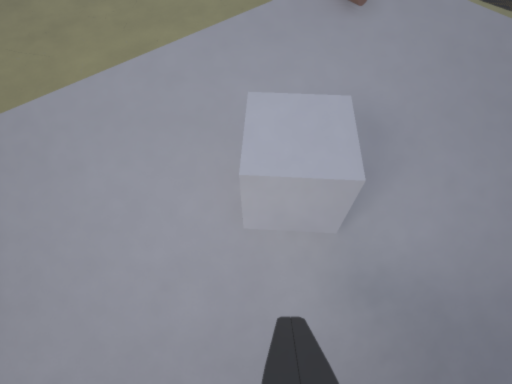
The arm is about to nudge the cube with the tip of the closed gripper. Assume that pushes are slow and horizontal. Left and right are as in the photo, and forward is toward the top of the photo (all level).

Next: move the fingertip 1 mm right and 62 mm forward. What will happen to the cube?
It slides, and turns clockwise by about 5° (seen from above).

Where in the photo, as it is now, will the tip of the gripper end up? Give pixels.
(283, 161)

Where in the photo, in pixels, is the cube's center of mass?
(294, 165)

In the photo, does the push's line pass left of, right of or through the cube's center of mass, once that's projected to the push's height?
Left of it
